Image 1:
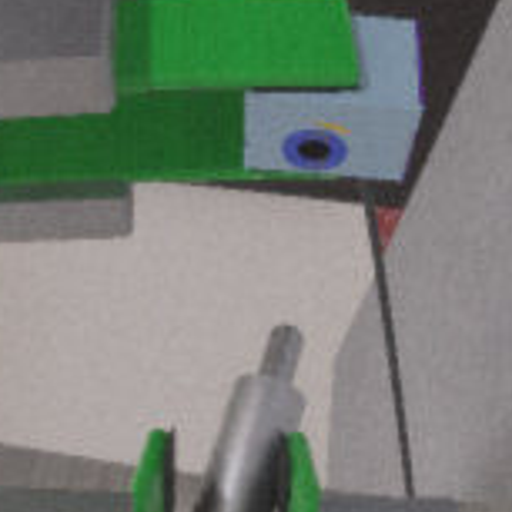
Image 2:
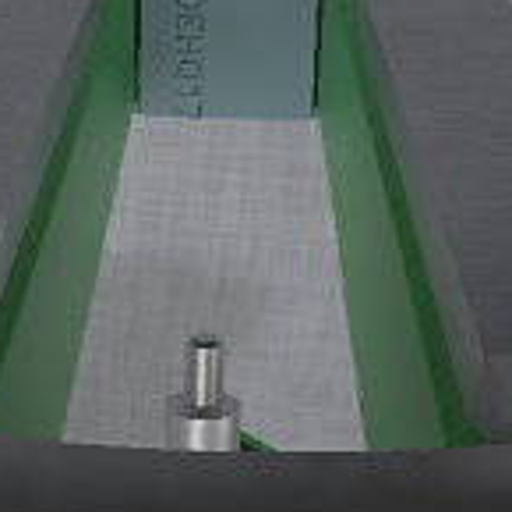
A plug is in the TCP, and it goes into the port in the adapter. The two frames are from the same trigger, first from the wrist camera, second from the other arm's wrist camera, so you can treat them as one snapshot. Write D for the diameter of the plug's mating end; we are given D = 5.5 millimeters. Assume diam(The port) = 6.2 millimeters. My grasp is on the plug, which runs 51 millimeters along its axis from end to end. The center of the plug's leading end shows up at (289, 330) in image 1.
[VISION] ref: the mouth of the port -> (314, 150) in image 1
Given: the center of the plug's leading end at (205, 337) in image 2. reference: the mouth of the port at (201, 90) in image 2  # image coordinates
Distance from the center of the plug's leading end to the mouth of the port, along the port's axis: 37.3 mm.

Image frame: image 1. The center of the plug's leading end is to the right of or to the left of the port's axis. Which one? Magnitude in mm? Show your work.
Tip at (289, 330), port at (314, 150)
Gap along the axis ≈ 37.3 mm
Pushed straight in, it lands at (300, 143)
Its miss has a component of 13.6 px to the left
Scale that way ≈ 5.67 px/mm
Offset = 13.6 / 5.67 = 2.4 mm
Answer: Left, 2.4 mm
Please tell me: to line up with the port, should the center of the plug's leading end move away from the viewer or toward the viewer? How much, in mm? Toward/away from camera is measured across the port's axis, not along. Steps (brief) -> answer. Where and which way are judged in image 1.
Image 1: tip at (289, 330), port at (314, 150)
Image 2: tip at (205, 337), port at (201, 90)
Let g be the gap along the axis, d the offset away from image 1's camera, and s the offset to the right in image 1
s ≈ -2.4 mm
In image 1 it looks 28.1 mm out along the axis: 0.78 g + 0.62 d + 0.01 s = 28.1
In image 2 it looks 1.5 mm across the axis (right is positive): -1.0 d + 0.07 s = 1.5
Solving: g = 37.4 mm, d = -1.7 mm
Answer: Away, 1.7 mm
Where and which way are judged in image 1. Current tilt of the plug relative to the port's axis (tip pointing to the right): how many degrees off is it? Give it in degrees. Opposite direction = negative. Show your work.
Tip at (289, 330)
20 mm back along its center line: (253, 446)
If it were straight, that would be at (280, 451)
The difference has a component of 27.3 px to the left
At about 6.84 px/mm, that's 27.3 / 6.84 = 4.0 mm
Its tail end leans asin(4.0 / 20) = 12° that way, so its tip points to the right
Answer: 12
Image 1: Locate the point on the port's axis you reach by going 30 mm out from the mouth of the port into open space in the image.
(306, 296)
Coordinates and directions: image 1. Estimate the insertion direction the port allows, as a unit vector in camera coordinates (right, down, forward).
[0.11, -0.88, 0.46]
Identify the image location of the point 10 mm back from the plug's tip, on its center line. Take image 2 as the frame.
(203, 398)
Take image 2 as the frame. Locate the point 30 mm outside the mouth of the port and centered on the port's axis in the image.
(196, 285)
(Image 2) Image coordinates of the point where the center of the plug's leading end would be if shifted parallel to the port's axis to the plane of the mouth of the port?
(212, 96)
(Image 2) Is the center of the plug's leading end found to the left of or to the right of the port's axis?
Right
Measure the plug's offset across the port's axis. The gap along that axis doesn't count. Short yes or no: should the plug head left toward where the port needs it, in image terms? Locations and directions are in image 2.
Yes
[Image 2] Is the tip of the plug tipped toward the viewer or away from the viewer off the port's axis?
Away
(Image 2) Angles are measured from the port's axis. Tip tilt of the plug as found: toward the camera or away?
As found, the tip is tilted 12° away from the camera.
